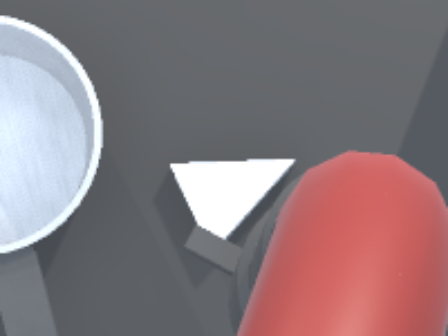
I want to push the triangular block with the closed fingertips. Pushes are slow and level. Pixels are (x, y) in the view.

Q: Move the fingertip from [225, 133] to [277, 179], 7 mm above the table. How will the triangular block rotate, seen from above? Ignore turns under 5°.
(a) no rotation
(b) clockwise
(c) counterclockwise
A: b
